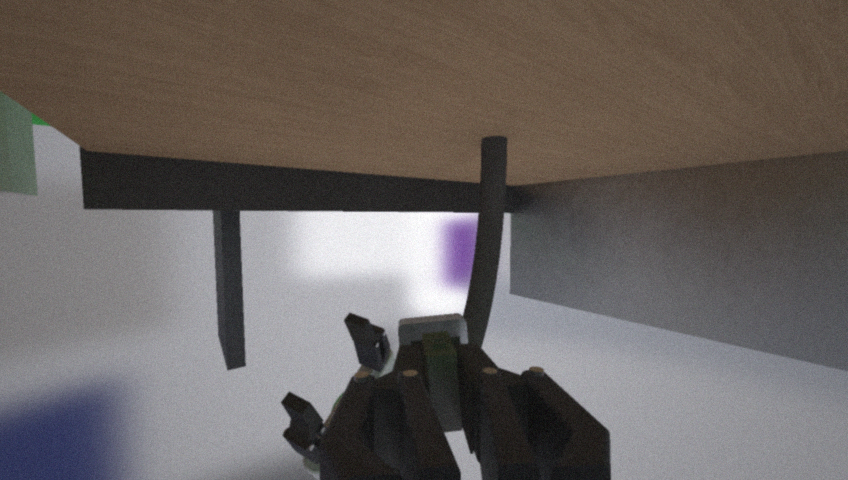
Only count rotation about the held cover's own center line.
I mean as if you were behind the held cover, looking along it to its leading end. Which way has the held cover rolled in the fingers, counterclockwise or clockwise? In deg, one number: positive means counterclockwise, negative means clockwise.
4
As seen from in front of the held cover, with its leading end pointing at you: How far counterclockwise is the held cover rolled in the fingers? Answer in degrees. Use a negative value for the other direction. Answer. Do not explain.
-4
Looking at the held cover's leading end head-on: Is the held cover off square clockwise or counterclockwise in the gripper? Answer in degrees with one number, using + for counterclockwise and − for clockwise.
-4
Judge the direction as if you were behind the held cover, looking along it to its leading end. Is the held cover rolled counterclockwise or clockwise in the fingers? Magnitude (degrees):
counterclockwise, 4°
